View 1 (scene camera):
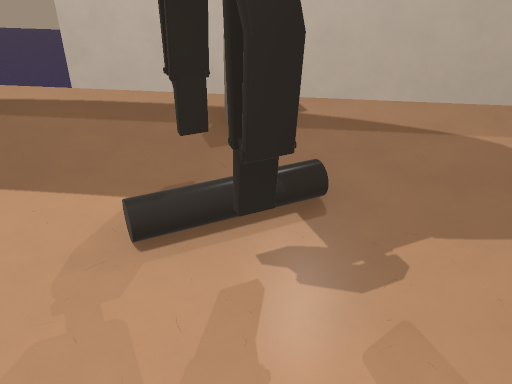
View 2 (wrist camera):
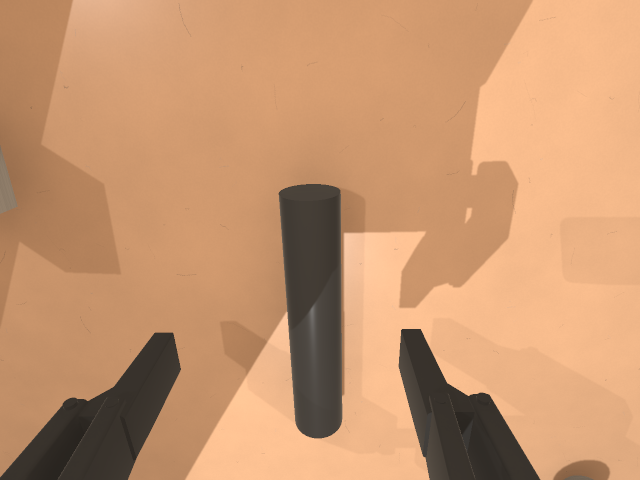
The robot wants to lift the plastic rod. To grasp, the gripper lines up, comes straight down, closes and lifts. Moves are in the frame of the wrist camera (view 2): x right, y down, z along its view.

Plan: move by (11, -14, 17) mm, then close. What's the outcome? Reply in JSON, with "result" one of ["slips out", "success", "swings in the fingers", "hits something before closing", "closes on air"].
{"result": "success"}
